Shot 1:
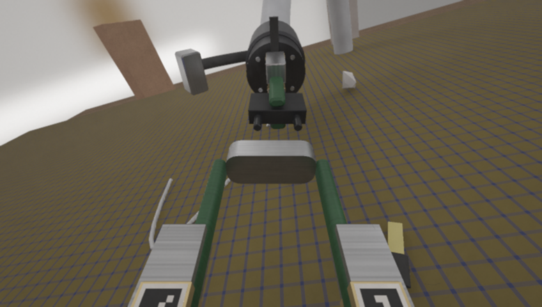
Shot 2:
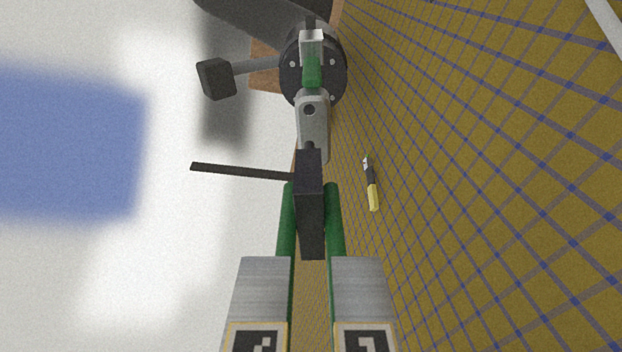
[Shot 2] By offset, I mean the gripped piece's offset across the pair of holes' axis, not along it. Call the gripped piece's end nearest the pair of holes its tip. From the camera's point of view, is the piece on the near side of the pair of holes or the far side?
The far side.
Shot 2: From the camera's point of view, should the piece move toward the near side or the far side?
Toward the near side.
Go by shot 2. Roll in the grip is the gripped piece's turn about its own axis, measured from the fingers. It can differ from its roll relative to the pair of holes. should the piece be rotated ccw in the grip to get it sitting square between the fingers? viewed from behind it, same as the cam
no
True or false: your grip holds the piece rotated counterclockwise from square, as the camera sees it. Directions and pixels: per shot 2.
True
